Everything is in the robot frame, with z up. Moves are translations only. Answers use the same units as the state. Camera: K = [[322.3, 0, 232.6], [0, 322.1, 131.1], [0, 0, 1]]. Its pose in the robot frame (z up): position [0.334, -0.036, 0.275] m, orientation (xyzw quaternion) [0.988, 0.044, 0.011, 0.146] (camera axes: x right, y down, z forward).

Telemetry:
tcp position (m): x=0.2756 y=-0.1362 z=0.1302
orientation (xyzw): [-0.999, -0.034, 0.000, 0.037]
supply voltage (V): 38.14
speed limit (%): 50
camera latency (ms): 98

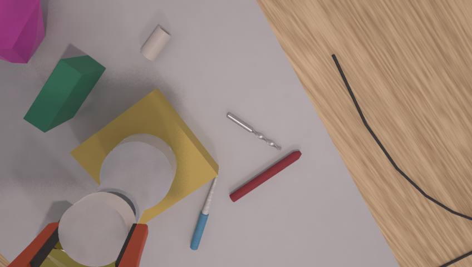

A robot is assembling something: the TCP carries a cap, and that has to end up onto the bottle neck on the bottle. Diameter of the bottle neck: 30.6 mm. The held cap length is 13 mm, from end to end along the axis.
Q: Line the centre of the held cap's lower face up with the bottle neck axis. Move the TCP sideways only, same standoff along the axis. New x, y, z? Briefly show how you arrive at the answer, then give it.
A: Now at x=0.2756 y=-0.1362 z=0.1302
Move by x=0.0005 y=-0.0009 z=0.0000
x: 0.2756 + 0.0005 = 0.2761
y: -0.1362 - 0.0009 = -0.1371
z: 0.1302 + 0.0000 = 0.1302
Answer: x=0.2761 y=-0.1371 z=0.1302

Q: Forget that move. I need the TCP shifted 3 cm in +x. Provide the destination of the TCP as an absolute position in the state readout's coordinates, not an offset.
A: x=0.3056 y=-0.1362 z=0.1302

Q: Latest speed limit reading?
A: 50%
